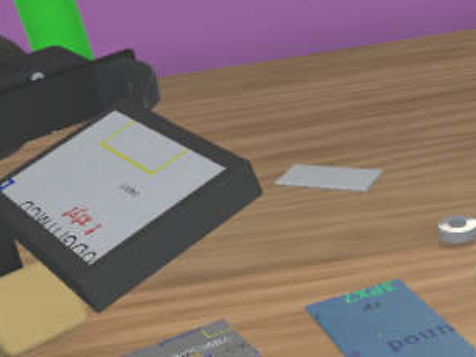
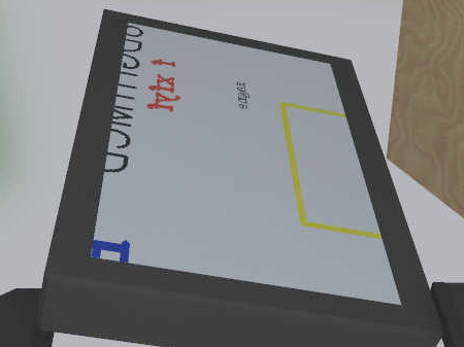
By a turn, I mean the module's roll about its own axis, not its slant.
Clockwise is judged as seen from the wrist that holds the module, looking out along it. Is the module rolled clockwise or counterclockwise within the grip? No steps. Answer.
clockwise
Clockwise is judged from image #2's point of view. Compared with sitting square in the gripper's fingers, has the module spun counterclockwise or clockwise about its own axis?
clockwise
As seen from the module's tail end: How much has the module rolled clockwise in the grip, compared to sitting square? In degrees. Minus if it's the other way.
13
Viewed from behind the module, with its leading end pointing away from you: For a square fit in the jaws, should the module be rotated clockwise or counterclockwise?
counterclockwise
